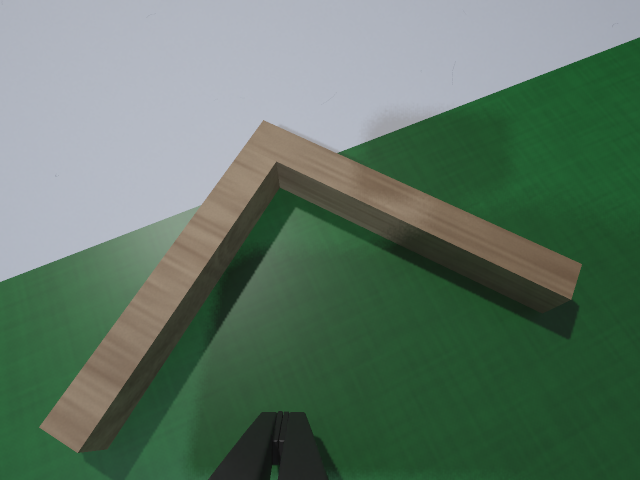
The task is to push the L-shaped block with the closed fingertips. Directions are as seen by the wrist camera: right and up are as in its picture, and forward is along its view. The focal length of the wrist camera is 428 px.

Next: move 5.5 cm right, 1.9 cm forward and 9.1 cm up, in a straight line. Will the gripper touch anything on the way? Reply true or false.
false
